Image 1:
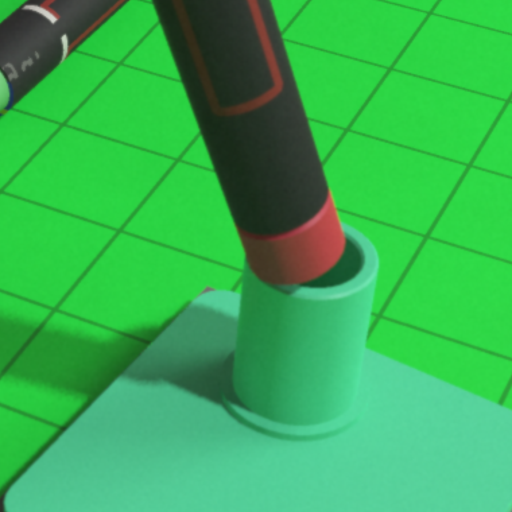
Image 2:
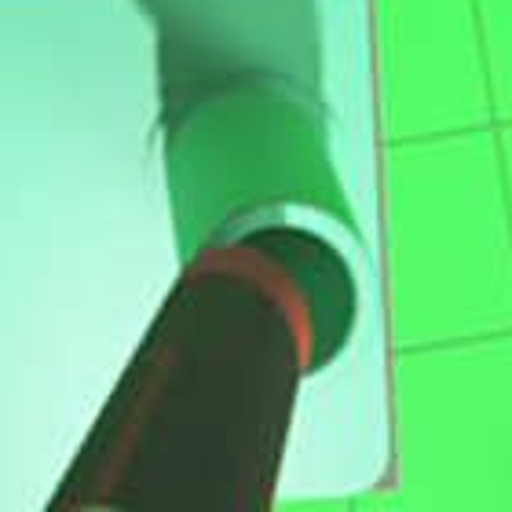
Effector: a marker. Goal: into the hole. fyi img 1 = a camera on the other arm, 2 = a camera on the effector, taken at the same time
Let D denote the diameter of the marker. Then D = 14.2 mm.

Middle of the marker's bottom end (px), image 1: (297, 254)
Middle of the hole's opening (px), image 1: (311, 254)
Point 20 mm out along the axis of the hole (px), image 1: (326, 142)
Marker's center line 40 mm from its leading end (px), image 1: (222, 32)
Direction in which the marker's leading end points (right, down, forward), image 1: [0.33, 0.67, 0.67]
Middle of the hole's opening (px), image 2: (282, 302)
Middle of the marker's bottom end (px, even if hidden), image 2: (236, 325)
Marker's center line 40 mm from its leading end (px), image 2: (169, 499)
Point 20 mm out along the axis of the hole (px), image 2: (318, 438)
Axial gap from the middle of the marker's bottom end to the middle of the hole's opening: 3.3 mm
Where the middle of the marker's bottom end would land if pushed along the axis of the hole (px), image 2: (232, 305)
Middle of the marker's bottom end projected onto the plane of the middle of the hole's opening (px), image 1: (295, 272)
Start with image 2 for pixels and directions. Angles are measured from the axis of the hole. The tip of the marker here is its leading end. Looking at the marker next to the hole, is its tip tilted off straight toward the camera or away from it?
Its tip is tilted off away from the camera.
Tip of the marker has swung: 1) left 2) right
2
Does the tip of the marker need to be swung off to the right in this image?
No.
